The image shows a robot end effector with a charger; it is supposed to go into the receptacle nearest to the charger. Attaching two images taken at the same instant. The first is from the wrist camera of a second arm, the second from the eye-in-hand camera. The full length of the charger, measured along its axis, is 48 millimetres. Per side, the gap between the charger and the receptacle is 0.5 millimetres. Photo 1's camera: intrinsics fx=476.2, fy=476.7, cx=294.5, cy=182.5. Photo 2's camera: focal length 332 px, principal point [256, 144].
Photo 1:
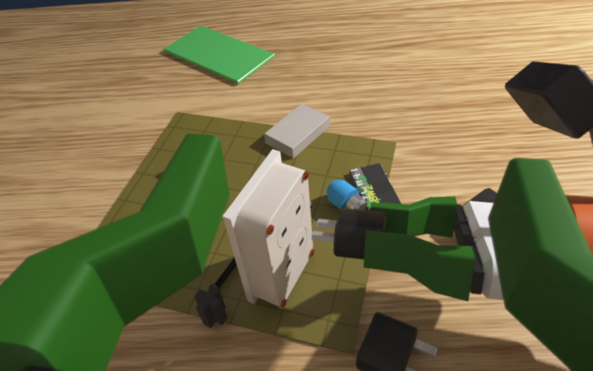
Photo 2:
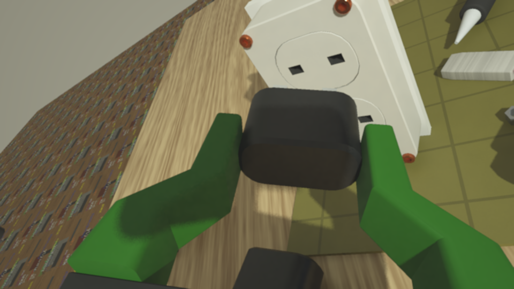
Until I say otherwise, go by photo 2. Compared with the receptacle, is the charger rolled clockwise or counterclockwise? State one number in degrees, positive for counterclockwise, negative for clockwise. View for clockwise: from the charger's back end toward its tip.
-30
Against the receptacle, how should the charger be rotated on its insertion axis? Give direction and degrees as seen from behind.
Anticlockwise 30°
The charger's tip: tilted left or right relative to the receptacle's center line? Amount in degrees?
left, 11 degrees
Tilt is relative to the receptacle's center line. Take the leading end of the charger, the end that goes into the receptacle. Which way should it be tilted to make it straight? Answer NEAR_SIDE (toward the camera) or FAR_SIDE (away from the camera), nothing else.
NEAR_SIDE
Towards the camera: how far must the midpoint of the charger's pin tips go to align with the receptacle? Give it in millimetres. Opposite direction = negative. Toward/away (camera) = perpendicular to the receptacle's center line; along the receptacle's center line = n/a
0
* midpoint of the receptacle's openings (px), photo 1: [291, 220]
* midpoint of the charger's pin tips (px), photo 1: [314, 229]
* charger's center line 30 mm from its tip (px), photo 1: [357, 233]
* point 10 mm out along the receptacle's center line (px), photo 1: [303, 225]
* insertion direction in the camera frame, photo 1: [-0.89, -0.29, 0.35]
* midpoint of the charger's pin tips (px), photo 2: [304, 89]
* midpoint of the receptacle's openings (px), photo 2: [315, 64]
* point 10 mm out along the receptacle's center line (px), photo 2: [309, 78]
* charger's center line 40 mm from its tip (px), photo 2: [299, 151]
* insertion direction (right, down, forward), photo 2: [0.37, -0.75, 0.55]
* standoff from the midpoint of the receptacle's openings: 18 mm
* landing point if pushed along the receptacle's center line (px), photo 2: [315, 64]
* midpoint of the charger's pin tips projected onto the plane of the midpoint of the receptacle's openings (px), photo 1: [291, 220]
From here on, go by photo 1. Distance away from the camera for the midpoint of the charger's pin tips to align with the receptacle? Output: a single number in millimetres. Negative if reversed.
0
